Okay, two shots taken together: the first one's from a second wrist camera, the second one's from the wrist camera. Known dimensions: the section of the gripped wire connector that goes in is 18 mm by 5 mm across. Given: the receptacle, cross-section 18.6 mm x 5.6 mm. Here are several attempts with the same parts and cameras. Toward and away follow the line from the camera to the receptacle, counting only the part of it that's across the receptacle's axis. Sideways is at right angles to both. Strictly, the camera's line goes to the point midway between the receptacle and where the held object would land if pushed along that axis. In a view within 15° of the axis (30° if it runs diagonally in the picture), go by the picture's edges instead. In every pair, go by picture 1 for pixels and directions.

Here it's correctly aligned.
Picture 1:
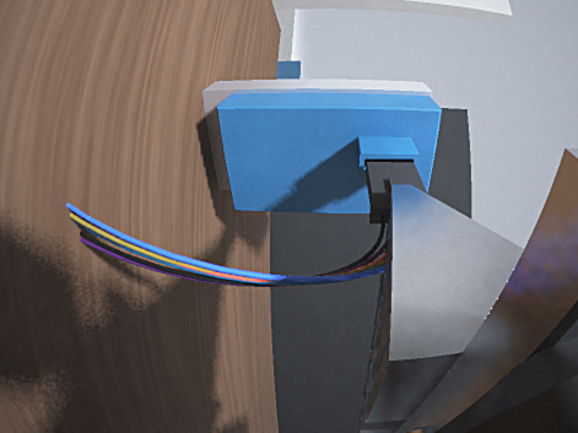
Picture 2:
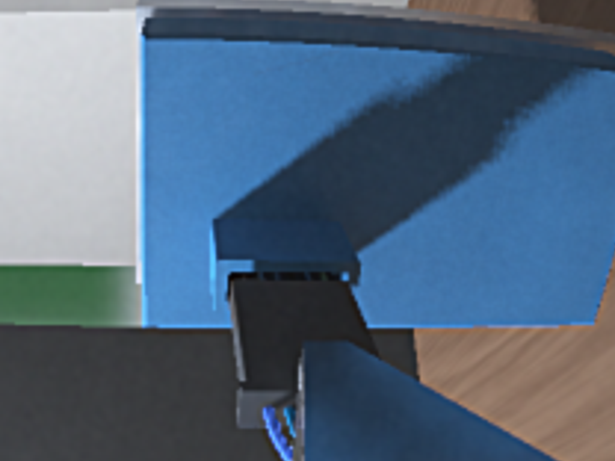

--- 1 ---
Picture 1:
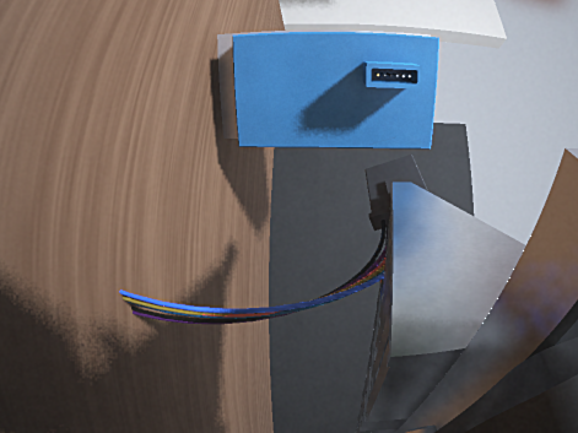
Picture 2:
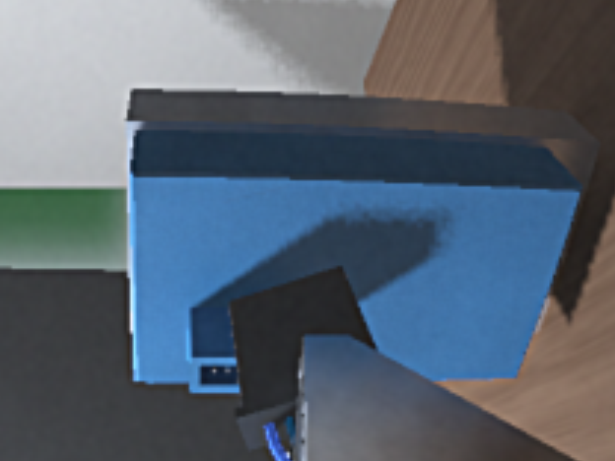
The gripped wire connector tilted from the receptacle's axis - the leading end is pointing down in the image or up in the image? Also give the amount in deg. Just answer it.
7° up

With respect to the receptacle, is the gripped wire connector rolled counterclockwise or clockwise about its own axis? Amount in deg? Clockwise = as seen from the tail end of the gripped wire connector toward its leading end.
21° counterclockwise

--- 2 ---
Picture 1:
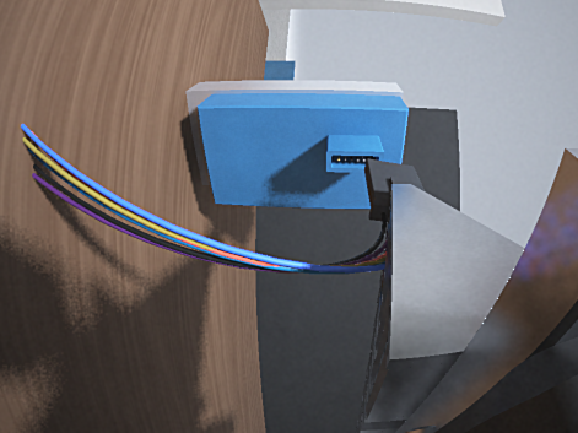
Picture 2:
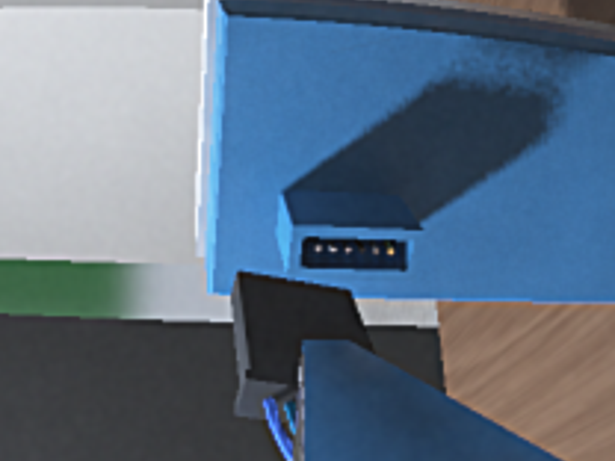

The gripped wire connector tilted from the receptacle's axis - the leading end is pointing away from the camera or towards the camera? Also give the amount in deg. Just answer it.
0°

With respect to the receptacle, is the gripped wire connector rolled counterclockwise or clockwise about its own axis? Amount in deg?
9° clockwise

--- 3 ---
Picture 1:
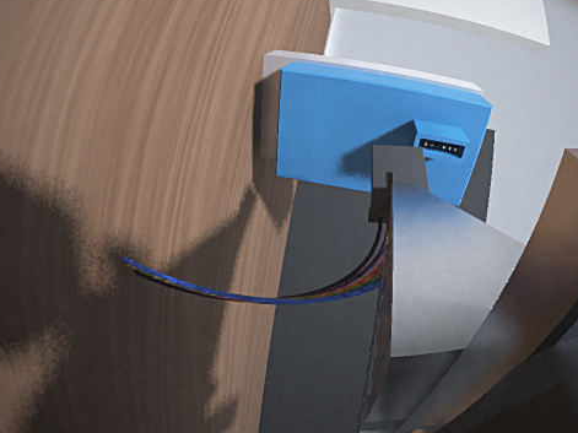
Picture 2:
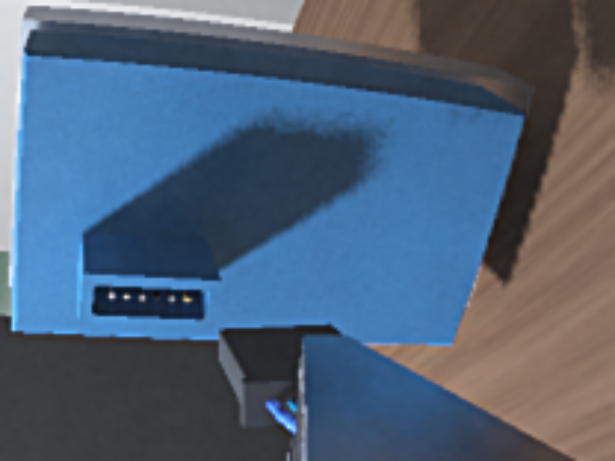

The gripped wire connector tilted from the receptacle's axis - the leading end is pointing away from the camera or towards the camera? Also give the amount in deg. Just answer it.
19° towards

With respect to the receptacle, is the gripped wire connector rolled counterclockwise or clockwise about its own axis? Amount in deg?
6° counterclockwise

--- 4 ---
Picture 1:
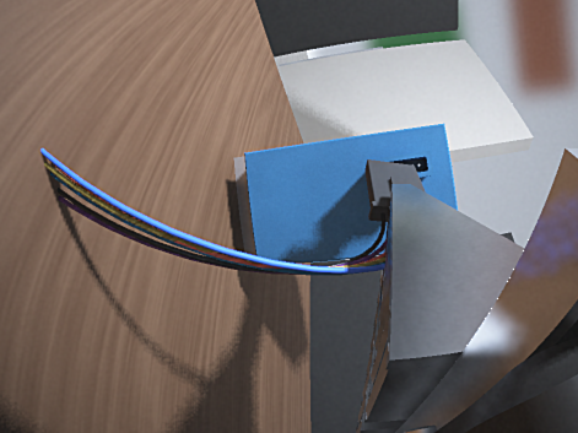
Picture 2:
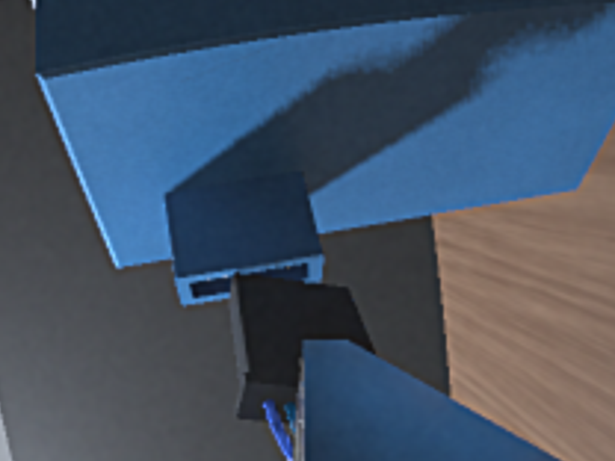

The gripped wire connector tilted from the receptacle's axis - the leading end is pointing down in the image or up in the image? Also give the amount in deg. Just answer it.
34° up

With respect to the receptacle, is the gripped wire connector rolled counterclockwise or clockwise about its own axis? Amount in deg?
18° clockwise
